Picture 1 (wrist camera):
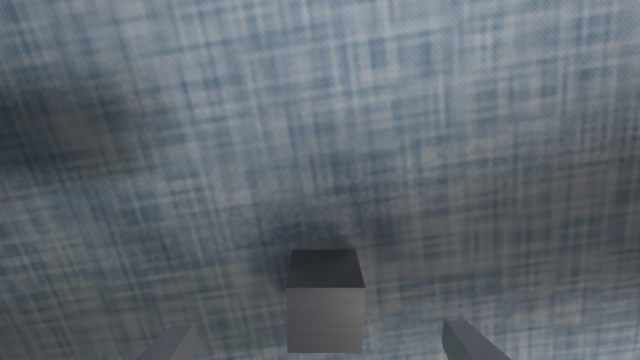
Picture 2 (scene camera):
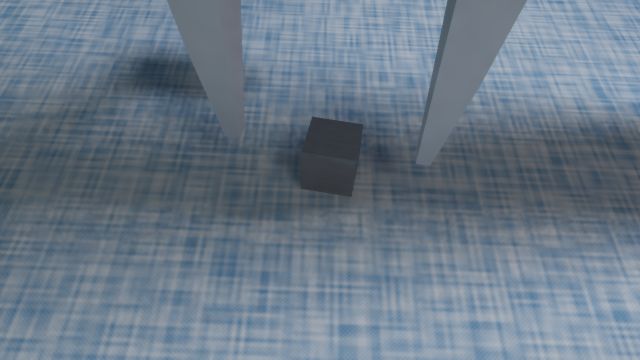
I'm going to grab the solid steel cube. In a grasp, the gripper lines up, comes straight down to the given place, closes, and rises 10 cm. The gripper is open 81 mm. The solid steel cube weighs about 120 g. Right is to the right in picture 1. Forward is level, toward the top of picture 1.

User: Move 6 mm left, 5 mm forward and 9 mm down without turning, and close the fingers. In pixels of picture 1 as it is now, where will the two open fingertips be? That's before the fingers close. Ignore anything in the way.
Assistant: (187, 305) and (417, 302)

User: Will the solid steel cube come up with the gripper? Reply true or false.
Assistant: true

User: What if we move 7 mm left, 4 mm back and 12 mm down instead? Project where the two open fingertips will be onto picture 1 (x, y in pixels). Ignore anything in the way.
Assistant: (191, 318) and (410, 315)
